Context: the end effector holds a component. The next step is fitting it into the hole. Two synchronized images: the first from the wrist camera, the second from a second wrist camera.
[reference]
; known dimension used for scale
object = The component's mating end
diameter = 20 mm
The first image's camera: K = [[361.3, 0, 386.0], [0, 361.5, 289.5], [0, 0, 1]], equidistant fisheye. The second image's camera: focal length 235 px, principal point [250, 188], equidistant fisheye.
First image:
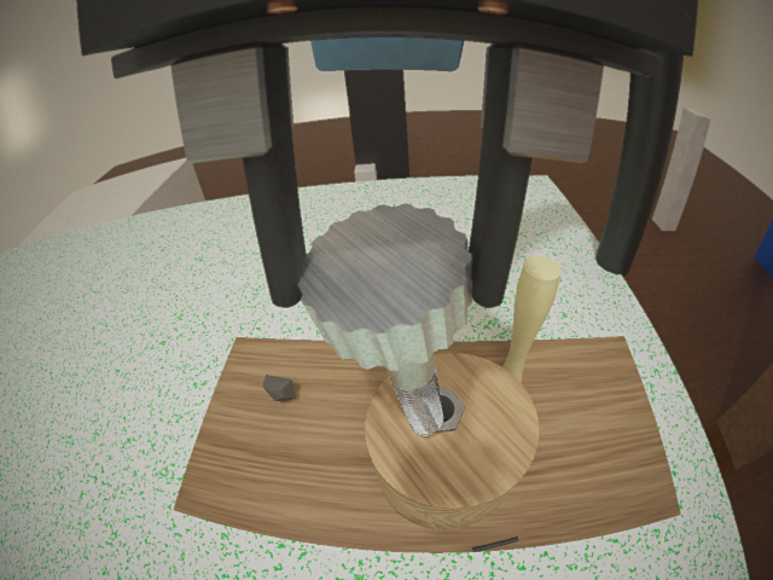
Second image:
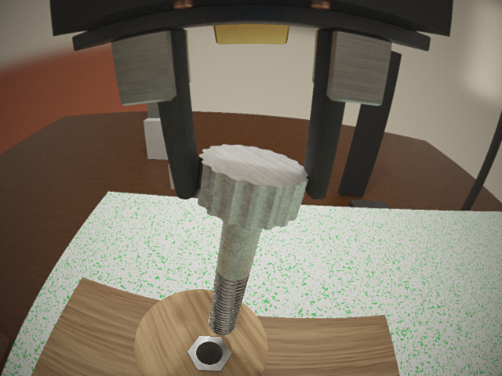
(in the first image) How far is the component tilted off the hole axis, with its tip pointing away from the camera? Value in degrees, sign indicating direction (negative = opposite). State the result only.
8
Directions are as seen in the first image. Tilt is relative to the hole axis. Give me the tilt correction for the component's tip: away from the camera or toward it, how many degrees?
Toward the camera, 8°
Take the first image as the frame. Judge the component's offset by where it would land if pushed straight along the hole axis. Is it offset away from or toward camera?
Toward
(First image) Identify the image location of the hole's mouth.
[438, 408]
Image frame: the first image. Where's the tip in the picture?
[426, 419]
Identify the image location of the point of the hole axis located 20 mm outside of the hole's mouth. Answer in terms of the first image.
[439, 392]
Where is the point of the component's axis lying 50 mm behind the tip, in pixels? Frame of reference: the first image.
[415, 382]
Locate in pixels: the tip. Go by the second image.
[221, 325]
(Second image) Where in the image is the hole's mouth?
[209, 352]
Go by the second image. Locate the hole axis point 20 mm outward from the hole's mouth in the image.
[207, 345]
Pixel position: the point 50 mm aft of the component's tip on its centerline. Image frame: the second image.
[230, 284]
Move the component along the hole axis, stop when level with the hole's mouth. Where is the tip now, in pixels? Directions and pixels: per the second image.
[222, 334]
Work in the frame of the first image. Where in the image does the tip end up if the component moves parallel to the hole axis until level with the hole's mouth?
[425, 434]
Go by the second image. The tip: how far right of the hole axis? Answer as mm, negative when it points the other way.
12.5
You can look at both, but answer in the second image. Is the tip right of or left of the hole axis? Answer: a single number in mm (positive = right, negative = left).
12.5
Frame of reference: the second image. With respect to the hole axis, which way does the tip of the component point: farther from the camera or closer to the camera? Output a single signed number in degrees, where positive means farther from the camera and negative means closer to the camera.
-6
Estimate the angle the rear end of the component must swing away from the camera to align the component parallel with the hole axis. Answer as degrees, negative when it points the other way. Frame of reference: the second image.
-6
